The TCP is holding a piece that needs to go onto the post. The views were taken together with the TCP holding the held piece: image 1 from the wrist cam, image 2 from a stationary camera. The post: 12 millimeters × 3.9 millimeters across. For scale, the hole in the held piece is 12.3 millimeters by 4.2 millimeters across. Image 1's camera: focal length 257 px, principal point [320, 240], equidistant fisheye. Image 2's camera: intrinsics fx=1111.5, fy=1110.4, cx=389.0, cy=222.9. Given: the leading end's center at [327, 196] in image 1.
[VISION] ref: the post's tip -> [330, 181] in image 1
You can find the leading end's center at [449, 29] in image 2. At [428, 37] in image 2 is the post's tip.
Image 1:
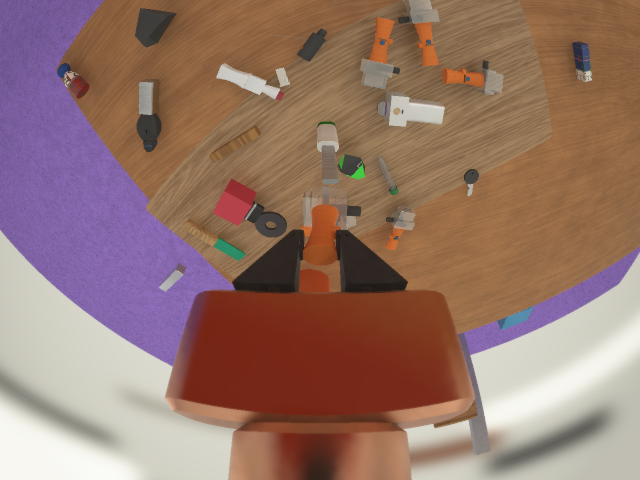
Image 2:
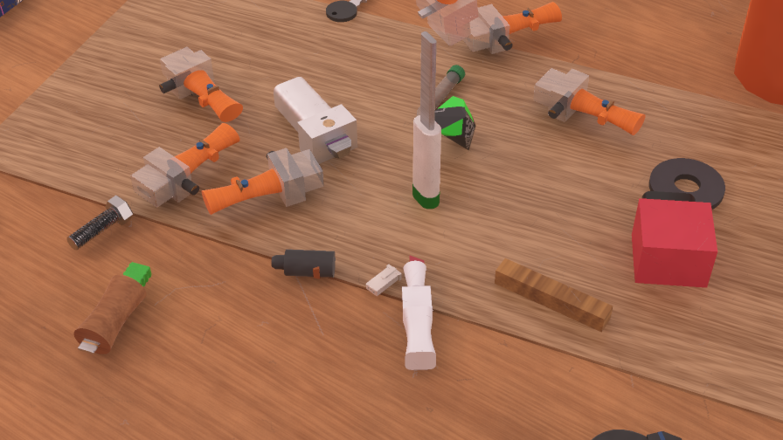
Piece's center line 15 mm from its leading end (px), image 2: [447, 9]
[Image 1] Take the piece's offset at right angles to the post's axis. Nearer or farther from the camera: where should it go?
nearer
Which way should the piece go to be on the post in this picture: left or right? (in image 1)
right
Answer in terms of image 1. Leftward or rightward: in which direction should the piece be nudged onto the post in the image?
Rightward
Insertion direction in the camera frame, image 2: [0.01, 0.70, 0.72]
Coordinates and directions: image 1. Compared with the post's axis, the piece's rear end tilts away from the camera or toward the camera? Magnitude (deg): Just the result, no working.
Toward, 11°
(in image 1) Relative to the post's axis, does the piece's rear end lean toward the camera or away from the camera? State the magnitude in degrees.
Toward, 11°
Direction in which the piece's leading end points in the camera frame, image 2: [0.13, 0.57, 0.81]
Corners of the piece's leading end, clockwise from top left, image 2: [427, 23], [448, 12], [471, 34], [449, 47]
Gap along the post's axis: 2.2 mm
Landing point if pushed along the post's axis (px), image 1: [326, 195]
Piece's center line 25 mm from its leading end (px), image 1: [325, 212]
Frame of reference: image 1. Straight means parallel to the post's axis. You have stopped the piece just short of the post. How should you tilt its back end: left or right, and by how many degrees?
Right, 4°
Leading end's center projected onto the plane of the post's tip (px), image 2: [449, 32]
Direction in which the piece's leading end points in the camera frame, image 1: [0.07, -0.55, 0.83]
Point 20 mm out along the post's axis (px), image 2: [429, 6]
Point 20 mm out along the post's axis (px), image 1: [331, 197]
